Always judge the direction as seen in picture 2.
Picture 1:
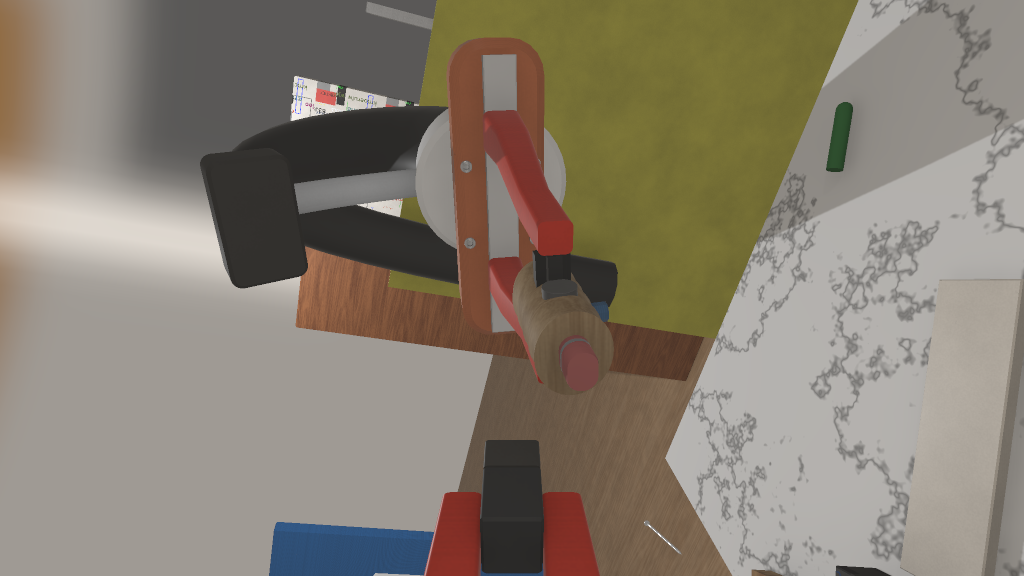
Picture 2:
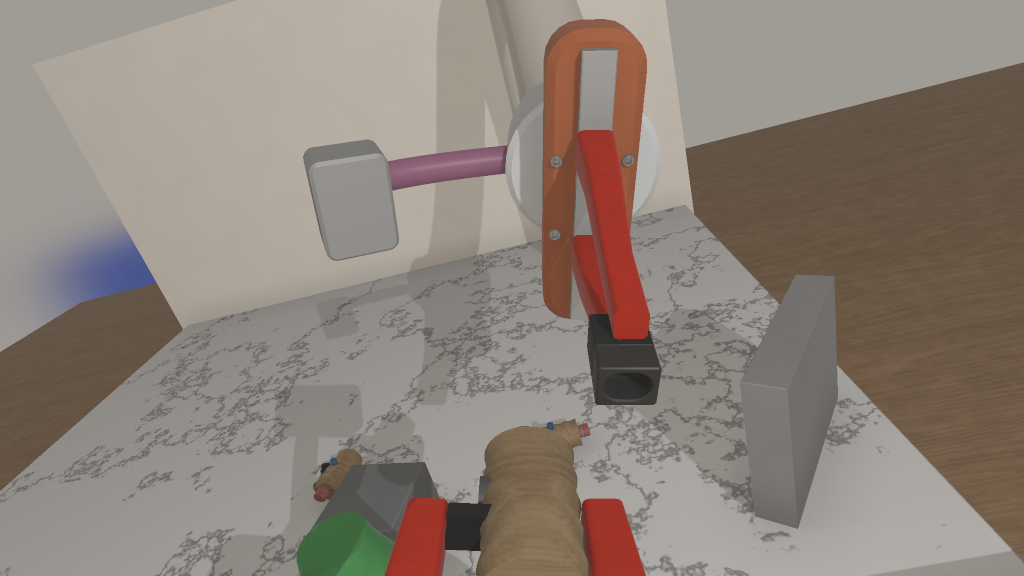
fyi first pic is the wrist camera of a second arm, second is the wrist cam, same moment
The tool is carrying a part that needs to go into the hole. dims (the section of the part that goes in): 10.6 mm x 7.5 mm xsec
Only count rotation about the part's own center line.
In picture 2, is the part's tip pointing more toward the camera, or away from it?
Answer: Away
